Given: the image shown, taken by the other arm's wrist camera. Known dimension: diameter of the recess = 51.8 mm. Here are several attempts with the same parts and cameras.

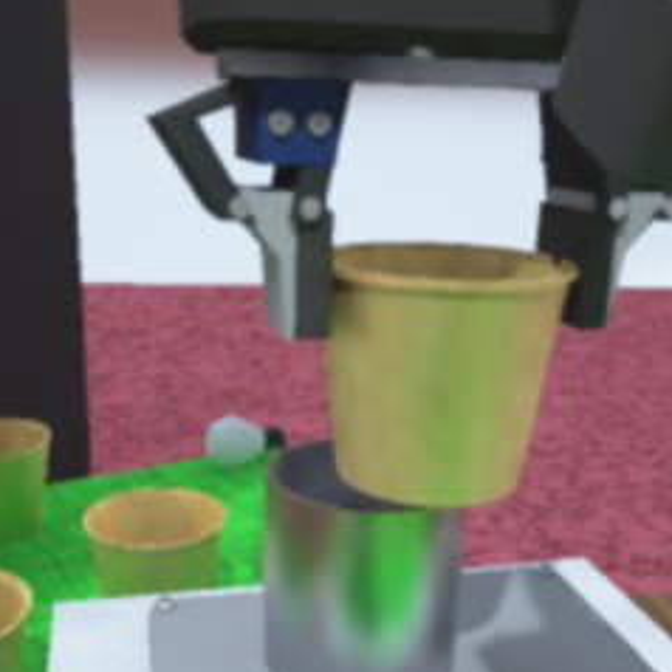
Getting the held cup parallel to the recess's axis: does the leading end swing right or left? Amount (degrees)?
0.0°
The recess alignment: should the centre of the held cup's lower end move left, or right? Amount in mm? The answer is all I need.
Left, 15.9 mm
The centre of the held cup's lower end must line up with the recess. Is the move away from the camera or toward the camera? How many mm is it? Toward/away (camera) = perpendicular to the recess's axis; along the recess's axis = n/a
Away, 8.8 mm
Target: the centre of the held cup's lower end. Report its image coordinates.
[426, 469]
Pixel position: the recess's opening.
[366, 470]
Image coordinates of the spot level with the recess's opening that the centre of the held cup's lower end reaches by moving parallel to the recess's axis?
[425, 487]
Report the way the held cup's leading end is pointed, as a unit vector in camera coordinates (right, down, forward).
[-0.03, 0.95, 0.30]

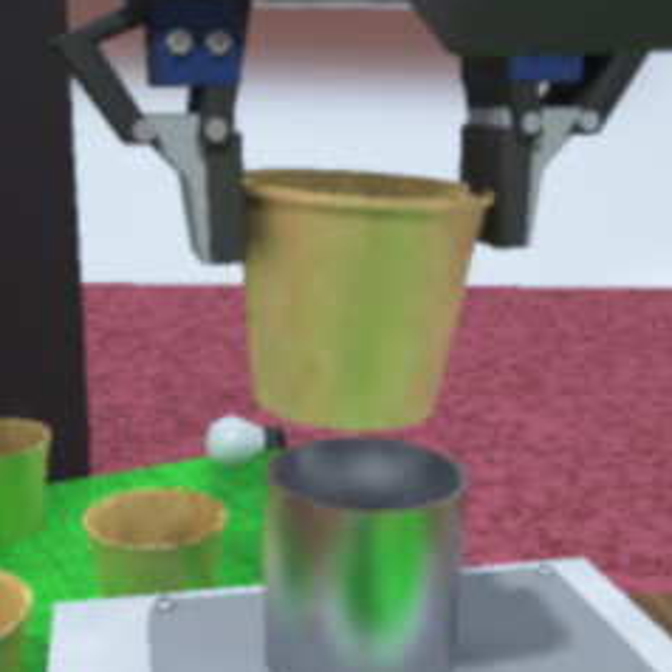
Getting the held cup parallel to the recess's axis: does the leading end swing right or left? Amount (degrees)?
Right, 2.1°
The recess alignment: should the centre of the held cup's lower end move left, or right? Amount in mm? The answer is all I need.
Right, 6.8 mm
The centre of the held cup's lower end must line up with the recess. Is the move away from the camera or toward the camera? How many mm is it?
Away, 4.7 mm
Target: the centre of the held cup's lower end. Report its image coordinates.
[344, 397]
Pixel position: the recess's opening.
[366, 470]
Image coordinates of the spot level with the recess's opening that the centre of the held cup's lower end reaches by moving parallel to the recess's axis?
[341, 476]
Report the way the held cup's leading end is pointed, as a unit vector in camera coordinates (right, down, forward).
[-0.06, 0.94, 0.34]

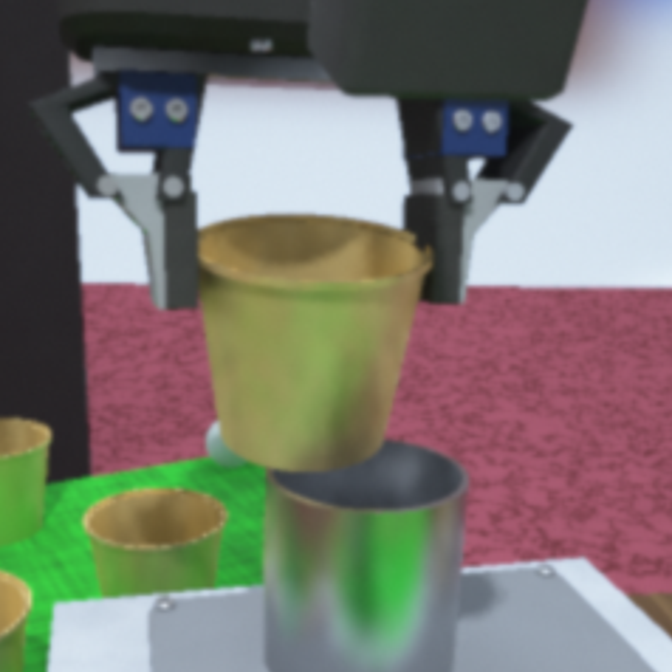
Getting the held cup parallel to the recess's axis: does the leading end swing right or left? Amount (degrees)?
Right, 1.6°
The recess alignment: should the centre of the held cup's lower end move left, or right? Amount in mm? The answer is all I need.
Right, 18.4 mm
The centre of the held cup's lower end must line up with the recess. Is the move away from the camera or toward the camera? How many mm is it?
Toward, 14.7 mm
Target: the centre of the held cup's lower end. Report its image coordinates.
[302, 430]
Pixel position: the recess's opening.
[366, 470]
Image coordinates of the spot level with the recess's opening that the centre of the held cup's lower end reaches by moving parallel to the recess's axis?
[301, 449]
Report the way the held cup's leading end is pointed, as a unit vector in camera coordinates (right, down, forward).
[-0.05, 0.90, 0.44]

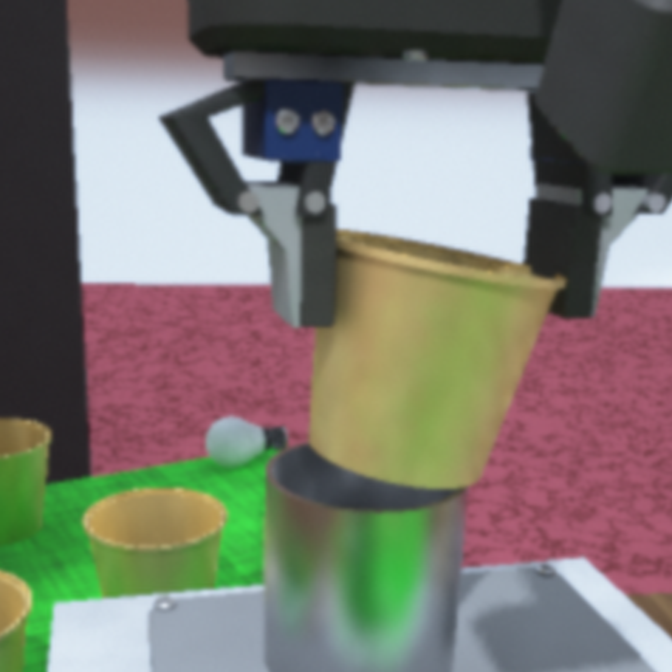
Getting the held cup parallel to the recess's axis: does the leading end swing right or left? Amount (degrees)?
Right, 8.9°
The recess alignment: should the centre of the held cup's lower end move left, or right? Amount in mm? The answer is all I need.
Left, 7.3 mm
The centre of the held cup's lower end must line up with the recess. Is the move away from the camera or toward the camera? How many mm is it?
Away, 0.9 mm
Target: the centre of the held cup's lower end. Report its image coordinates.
[394, 454]
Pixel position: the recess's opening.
[366, 470]
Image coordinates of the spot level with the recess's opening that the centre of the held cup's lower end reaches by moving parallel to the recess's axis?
[393, 473]
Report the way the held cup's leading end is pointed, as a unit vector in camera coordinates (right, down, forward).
[-0.18, 0.95, 0.26]

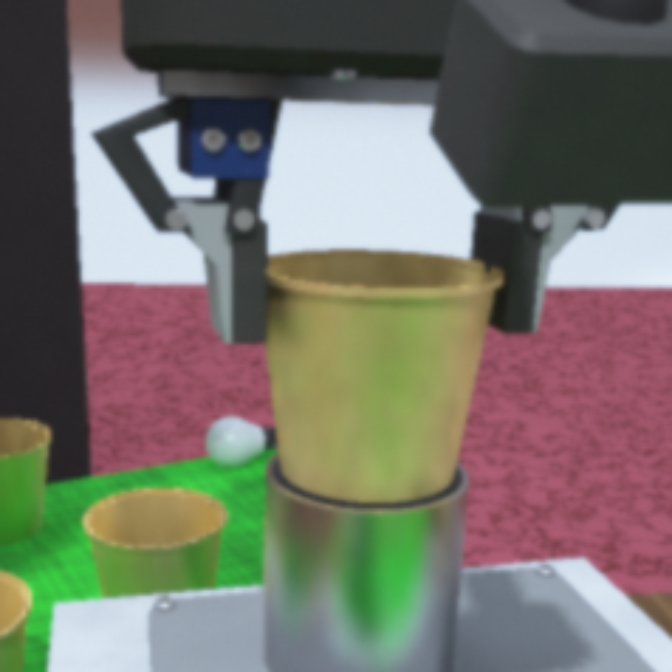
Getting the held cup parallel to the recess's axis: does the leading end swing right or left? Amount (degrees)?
0.0°
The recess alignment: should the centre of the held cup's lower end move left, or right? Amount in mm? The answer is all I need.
0.0 mm
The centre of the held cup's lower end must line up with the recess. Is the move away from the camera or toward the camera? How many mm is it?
0.0 mm
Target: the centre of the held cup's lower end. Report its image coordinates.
[366, 467]
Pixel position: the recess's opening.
[366, 470]
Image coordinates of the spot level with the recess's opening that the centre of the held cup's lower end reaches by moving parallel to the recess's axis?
[366, 470]
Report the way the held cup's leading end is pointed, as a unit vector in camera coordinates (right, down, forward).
[-0.03, 0.95, 0.30]
